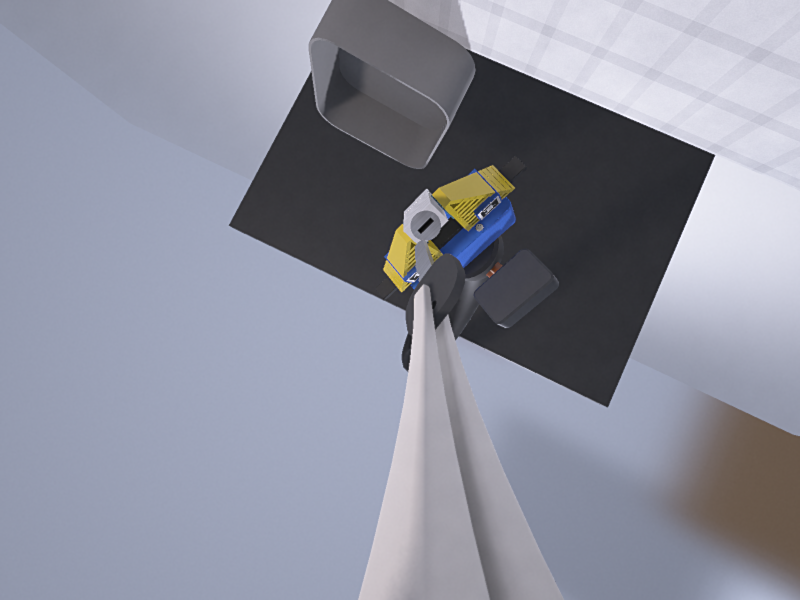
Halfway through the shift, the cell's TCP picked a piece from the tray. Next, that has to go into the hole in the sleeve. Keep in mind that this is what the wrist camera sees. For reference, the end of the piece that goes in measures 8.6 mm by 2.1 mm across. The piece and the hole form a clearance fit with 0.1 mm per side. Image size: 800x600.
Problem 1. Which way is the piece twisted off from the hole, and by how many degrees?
Counterclockwise, 10.9°
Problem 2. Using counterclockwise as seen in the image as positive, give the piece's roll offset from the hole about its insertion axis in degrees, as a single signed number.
10.9
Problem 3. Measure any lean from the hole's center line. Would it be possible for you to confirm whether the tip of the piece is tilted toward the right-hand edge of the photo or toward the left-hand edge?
It is tilted toward the left-hand edge.
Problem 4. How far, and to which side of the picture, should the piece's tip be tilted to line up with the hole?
4.8° to the right
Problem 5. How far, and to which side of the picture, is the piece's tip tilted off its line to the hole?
4.8° to the left
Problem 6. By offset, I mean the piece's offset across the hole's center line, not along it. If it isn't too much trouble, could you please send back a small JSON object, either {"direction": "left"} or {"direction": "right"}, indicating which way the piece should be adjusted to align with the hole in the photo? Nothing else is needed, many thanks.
{"direction": "right"}
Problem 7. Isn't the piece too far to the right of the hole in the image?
No
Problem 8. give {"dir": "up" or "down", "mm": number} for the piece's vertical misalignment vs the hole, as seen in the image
{"dir": "down", "mm": 4.4}
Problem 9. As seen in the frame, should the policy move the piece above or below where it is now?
Above
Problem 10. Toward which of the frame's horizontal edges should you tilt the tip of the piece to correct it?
Toward the bottom edge
